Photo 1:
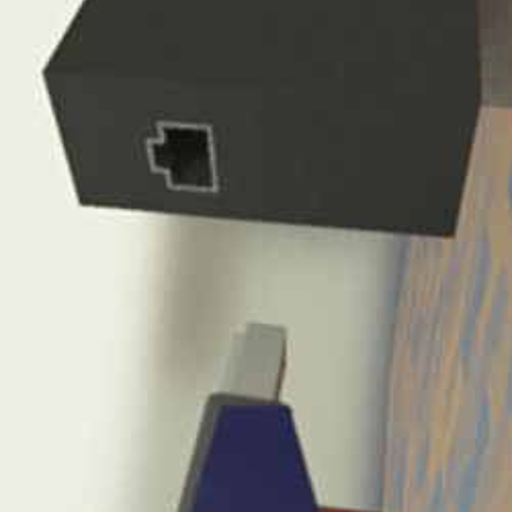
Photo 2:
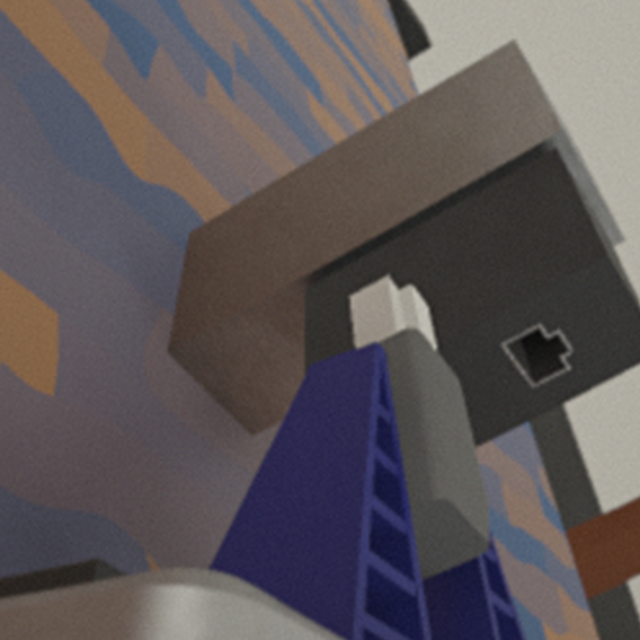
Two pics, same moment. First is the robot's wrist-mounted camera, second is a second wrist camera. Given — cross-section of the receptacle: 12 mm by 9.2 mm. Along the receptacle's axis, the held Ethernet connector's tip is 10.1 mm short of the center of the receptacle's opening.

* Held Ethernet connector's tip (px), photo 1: [267, 343]
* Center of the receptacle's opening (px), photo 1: [188, 158]
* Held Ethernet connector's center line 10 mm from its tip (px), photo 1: [257, 393]
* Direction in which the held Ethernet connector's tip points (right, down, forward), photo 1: [0.18, -0.73, 0.66]
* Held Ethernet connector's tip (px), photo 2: [388, 310]
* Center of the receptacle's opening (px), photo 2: [536, 356]
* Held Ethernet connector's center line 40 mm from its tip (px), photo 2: [420, 508]
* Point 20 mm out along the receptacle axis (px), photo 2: [560, 435]
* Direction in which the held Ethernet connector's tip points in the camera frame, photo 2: [-0.10, -0.48, 0.87]
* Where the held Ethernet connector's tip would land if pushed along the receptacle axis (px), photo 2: [383, 272]
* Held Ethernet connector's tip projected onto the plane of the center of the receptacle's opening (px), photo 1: [276, 298]

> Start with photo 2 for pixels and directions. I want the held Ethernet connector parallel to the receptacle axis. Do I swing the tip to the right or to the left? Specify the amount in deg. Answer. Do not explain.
Right, 1°

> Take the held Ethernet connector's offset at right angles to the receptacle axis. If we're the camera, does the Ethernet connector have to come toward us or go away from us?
away from us

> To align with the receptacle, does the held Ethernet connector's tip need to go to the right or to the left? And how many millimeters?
Right, 22.3 mm

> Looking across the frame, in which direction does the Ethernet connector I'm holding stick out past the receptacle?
To the left.
